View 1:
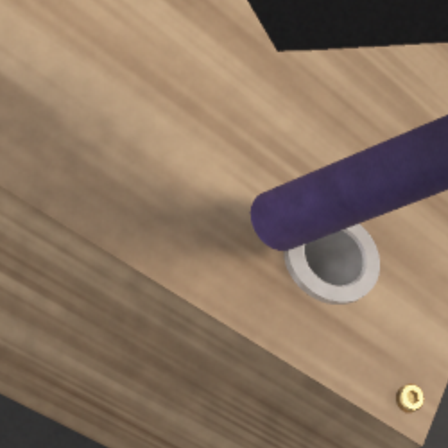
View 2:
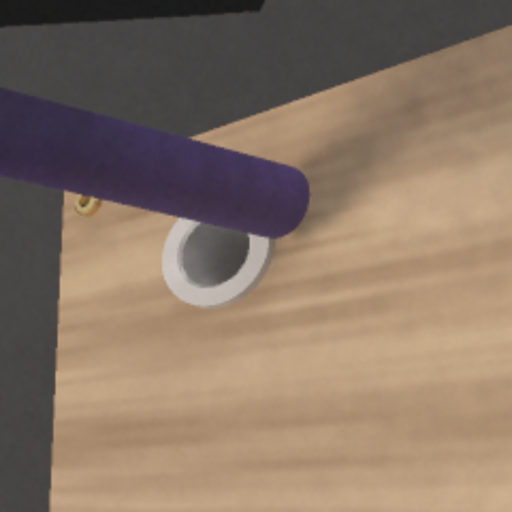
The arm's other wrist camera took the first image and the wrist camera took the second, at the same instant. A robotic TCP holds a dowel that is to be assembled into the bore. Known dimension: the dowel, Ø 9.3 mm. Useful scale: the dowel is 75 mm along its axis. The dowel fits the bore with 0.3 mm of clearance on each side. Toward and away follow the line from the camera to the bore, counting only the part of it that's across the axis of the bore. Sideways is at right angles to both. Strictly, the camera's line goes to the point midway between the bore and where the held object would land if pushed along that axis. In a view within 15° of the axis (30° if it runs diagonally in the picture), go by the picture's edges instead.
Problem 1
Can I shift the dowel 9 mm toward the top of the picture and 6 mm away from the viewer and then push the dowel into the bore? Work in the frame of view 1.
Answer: Not yet. That move goes the wrong way. Tilt the dowel's back end 12 degrees toward the top of the picture and 9 degrees toward the viewer, pivoting on its tip. Move the dowel 9 mm toward the bottom of the picture and 6 mm away from the viewer. Then slide it straight in.
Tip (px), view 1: (277, 221)
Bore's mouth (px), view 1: (336, 255)
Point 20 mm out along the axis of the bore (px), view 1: (409, 204)
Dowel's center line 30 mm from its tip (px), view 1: (438, 156)
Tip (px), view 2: (278, 202)
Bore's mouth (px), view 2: (212, 249)
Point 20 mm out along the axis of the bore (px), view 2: (118, 198)
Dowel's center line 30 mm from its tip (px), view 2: (79, 152)
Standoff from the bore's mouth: 3 mm
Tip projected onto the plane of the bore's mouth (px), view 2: (289, 208)
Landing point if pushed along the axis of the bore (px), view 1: (268, 227)
